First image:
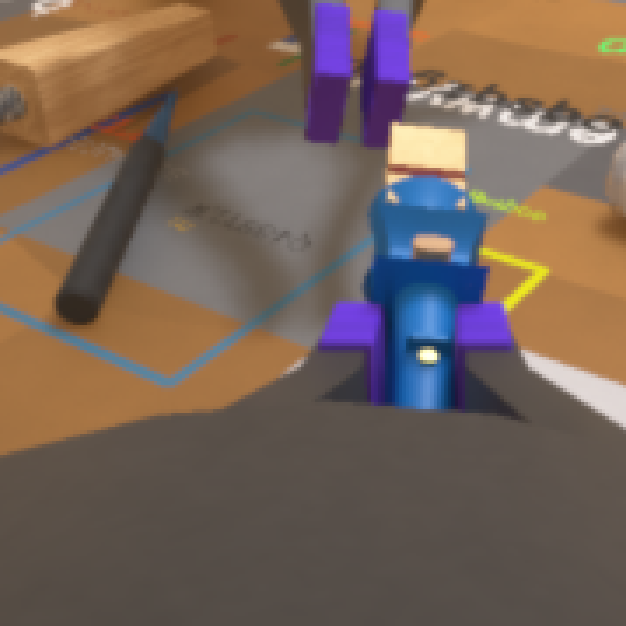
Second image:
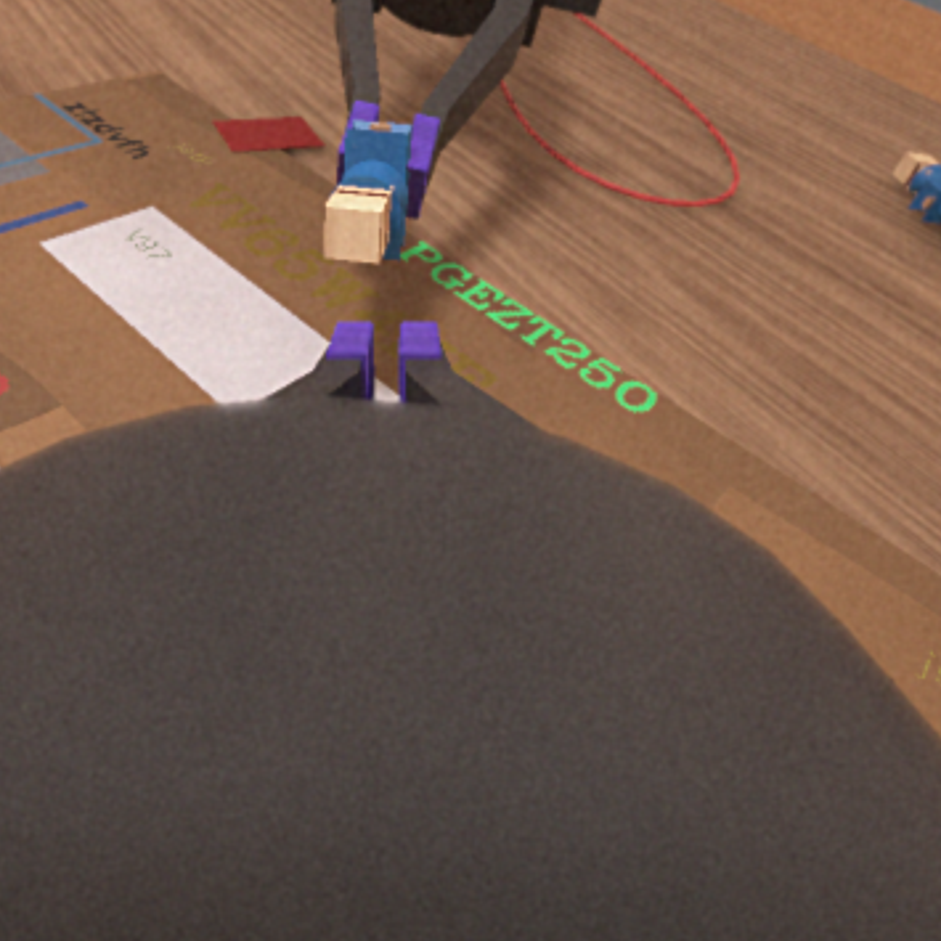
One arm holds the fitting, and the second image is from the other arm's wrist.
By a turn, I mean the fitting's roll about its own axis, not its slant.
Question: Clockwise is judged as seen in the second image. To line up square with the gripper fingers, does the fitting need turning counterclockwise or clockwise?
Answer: Clockwise
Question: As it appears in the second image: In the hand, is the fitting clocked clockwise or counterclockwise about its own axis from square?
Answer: Counterclockwise
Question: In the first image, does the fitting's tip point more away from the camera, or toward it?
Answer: Away
